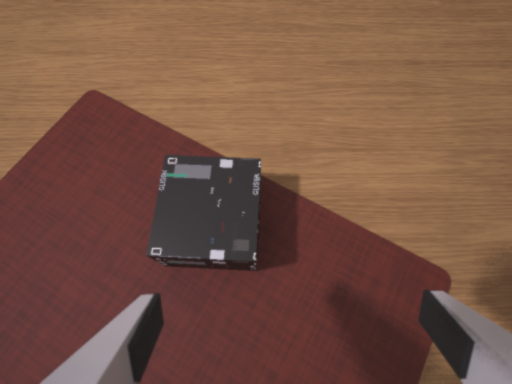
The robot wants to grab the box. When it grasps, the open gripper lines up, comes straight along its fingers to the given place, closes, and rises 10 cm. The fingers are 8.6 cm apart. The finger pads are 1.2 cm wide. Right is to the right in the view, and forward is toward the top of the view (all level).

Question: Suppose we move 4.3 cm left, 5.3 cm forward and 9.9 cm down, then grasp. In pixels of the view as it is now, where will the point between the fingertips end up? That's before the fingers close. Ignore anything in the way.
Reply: (212, 231)

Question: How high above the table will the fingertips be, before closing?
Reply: 1.7 cm

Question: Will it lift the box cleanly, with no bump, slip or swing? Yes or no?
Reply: Yes
